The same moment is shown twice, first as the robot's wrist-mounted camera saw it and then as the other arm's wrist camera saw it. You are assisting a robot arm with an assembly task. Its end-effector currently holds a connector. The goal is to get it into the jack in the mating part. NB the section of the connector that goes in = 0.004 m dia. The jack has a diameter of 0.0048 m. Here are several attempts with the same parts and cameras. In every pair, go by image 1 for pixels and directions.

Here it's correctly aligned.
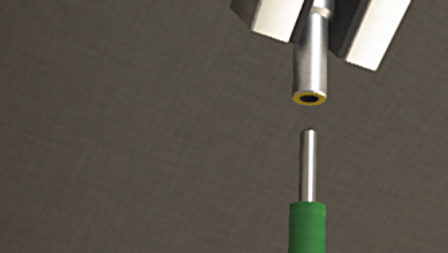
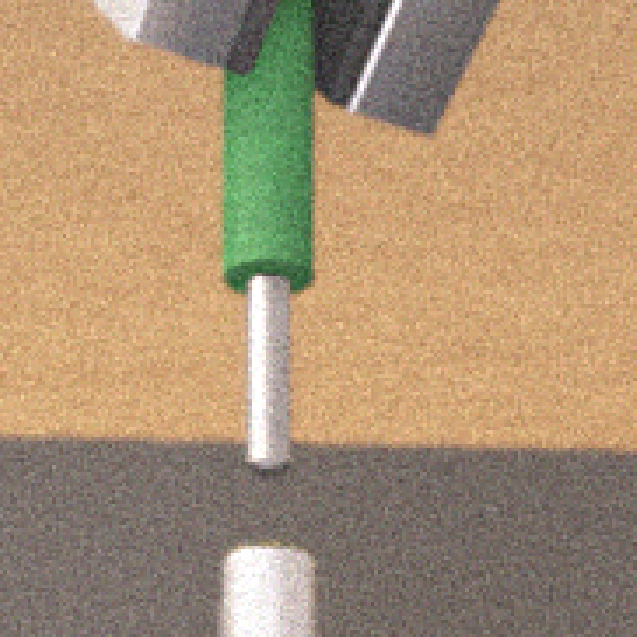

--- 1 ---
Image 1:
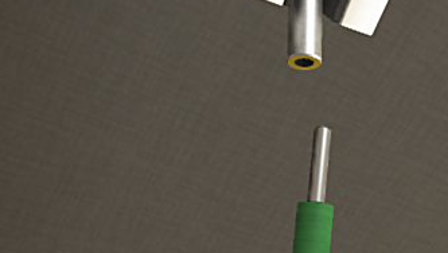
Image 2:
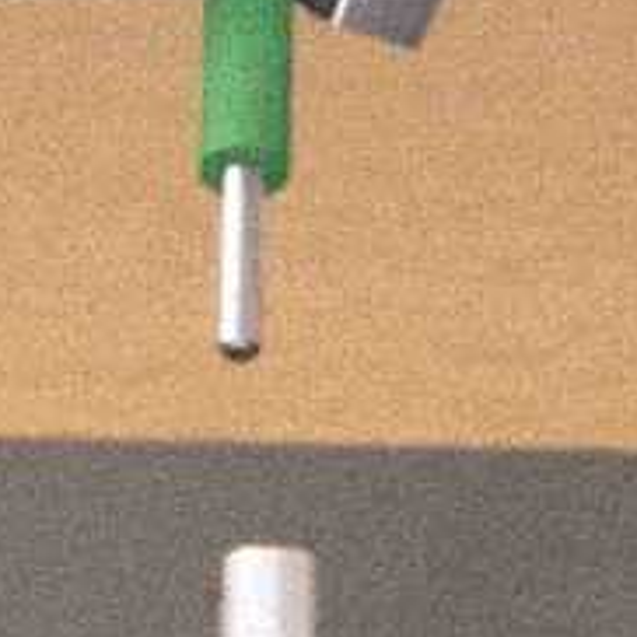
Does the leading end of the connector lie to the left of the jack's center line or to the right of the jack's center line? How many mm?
5 mm right

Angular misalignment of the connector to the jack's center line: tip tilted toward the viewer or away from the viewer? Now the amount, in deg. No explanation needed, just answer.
4.8 degrees toward

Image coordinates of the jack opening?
[304, 62]

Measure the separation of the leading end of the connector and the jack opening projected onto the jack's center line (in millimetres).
17

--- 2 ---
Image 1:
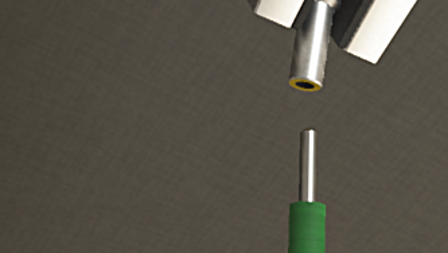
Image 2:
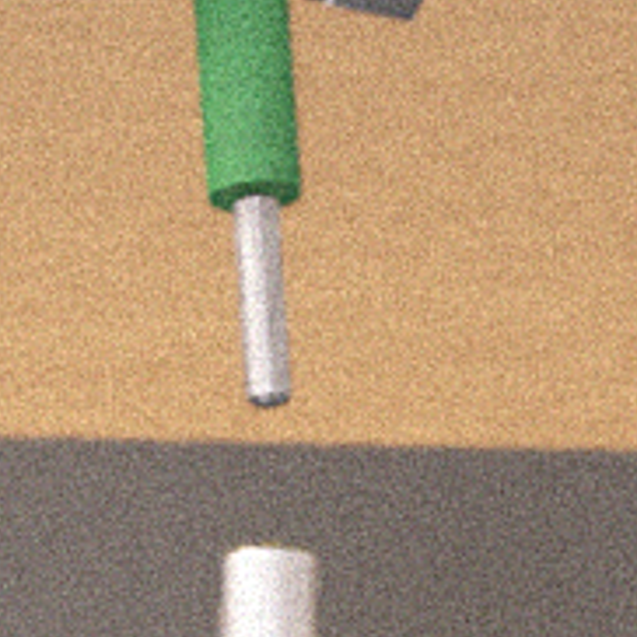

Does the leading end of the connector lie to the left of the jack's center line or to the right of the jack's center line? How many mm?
2 mm right

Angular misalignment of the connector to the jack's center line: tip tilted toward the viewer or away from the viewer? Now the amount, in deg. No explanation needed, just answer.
4.8 degrees away

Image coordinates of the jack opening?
[304, 85]

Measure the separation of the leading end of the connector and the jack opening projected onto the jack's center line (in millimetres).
12
